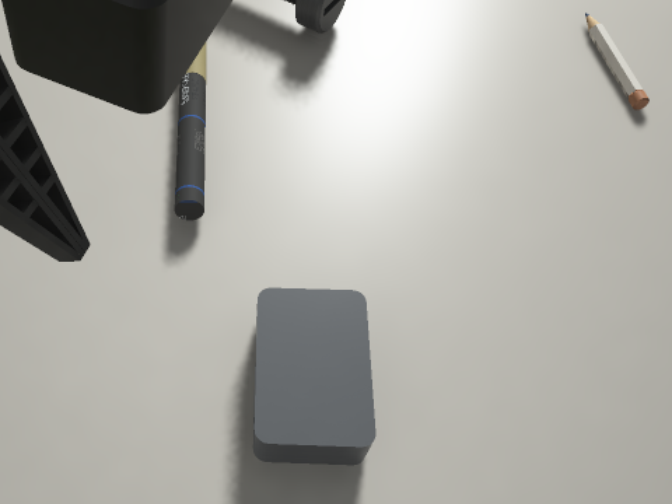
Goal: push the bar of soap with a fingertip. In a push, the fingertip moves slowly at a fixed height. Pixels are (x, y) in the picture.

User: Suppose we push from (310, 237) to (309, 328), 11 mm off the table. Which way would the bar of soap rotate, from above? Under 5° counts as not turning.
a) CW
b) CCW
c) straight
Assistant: c
